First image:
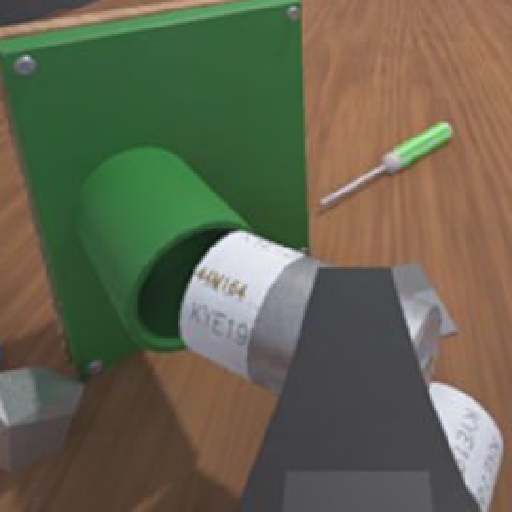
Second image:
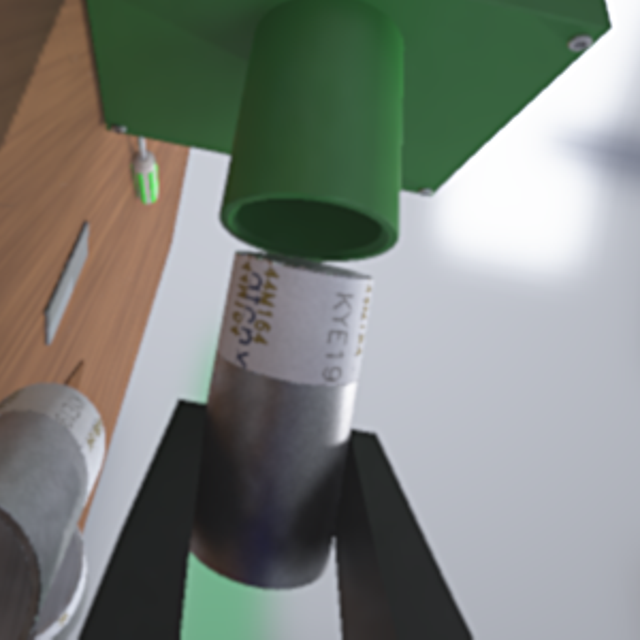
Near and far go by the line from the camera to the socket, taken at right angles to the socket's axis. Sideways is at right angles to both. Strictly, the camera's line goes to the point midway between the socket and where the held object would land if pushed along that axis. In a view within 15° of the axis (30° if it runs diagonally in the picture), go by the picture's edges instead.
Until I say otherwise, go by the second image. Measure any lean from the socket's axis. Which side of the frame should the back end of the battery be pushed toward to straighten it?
Right
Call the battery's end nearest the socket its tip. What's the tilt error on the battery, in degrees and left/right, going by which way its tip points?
4° right
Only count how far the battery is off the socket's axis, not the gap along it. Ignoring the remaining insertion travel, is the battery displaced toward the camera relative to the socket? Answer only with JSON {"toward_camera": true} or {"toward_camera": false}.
{"toward_camera": false}
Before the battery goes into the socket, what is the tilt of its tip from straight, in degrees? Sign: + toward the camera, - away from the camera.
+22°
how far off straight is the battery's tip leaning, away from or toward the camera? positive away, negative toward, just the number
-22°
